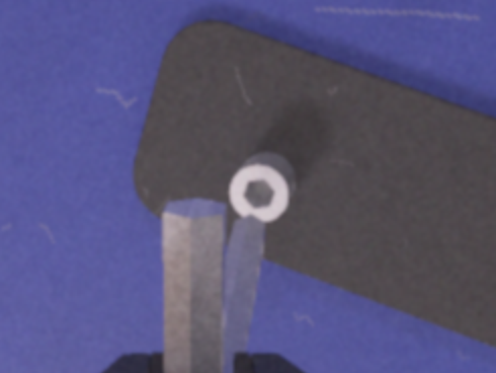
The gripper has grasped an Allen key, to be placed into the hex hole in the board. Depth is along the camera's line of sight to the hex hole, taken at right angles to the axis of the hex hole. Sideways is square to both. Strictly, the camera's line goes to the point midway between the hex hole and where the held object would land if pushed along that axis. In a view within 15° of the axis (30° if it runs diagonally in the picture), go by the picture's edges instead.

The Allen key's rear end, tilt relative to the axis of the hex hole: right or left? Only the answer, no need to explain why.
right
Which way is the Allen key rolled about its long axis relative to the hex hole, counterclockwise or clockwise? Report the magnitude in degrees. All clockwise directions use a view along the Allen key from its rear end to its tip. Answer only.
17 degrees counterclockwise
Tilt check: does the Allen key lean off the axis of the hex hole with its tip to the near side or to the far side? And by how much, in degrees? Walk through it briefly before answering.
Tip at (250, 229)
50 mm back along its center line: (222, 354)
If it were straight, that would be at (167, 367)
The difference has a component of 37.5 px to the near side
At about 6.78 px/mm, that's 37.5 / 6.78 = 5.5 mm
Its rear end leans asin(5.5 / 50) = 6° that way, so its tip points to the far side
Answer: 6 degrees to the far side
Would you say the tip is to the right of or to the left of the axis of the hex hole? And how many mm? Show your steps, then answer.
Tip at (250, 229), hex hole at (258, 194)
Gap along the axis ≈ 16.7 mm
Pushed straight in, it lands at (269, 196)
Its miss has a component of 10.7 px right
Scale that way ≈ 5.52 px/mm
Offset = 10.7 / 5.52 = 1.9 mm
Answer: 1.9 mm right
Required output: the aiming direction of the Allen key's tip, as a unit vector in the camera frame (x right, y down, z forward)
[0.15, -0.42, 0.89]
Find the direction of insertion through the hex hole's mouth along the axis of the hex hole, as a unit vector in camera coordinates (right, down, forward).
[0.29, -0.46, 0.84]
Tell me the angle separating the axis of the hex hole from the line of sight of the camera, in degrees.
22
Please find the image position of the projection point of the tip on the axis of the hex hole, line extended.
(238, 226)
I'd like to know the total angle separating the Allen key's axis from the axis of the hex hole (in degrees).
9
